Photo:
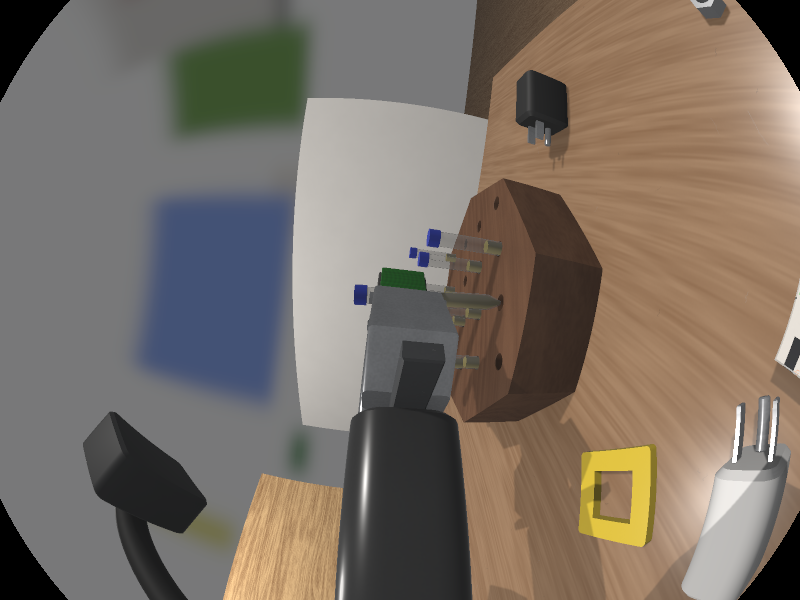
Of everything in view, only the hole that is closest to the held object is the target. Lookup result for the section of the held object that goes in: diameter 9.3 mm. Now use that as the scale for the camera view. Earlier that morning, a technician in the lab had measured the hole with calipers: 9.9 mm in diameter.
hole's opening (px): (499, 302)
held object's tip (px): (500, 303)
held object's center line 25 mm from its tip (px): (461, 300)
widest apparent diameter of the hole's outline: 16 px
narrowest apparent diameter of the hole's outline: 7 px
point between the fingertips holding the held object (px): (399, 290)
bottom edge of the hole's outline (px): (499, 310)
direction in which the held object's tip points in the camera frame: [0.99, 0.06, 0.10]
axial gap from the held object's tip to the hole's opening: 1.4 mm
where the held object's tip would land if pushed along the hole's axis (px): (502, 303)
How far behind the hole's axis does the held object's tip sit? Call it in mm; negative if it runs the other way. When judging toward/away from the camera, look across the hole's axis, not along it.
-3.8
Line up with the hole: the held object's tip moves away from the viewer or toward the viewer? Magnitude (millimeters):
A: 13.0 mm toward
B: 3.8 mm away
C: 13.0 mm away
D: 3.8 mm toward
B
